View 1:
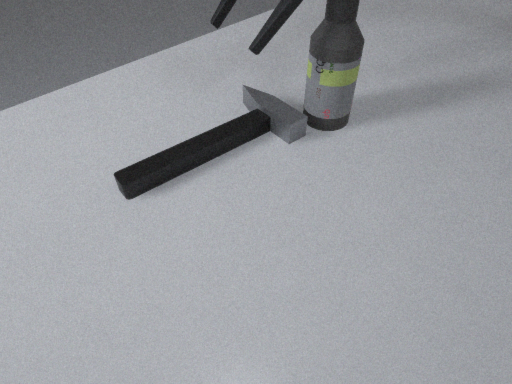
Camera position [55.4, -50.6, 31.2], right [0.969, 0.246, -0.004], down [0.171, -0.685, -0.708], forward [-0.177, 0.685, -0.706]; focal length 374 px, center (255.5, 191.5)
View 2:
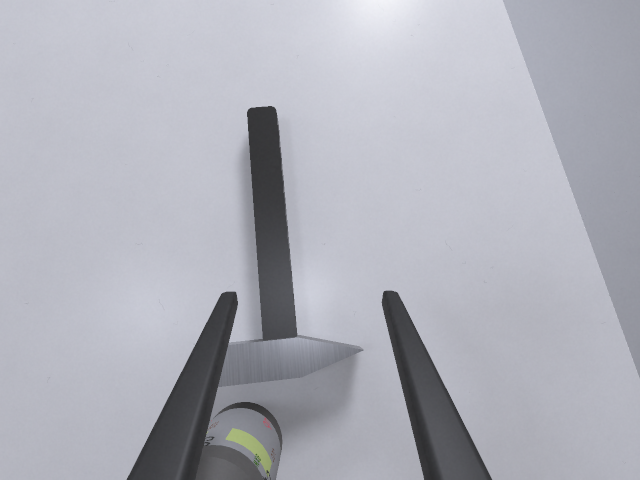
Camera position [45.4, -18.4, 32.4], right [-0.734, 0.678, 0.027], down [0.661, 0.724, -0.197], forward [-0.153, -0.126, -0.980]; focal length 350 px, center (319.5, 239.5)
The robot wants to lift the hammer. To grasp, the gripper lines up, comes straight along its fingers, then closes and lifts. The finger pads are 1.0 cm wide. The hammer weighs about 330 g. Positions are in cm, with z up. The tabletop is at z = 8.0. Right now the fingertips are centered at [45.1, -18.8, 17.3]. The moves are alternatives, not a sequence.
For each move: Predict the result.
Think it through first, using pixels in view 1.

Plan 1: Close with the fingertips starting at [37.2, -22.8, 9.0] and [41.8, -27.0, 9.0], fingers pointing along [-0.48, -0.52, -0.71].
Open fingertips: [150, 128] and [176, 161]
Their height above the table: 1.0 cm
Way in: a finger hits the hammer at [187, 151].
Answer: A finger hits the hammer on the way in.

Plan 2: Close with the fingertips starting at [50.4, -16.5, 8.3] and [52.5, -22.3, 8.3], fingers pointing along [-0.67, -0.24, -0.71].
Open fingertips: [289, 117] and [299, 153]
Their height above the table: 0.3 cm
Way in: a finger hits the bottle at [360, 50].
Answer: A finger hits the bottle on the way in.
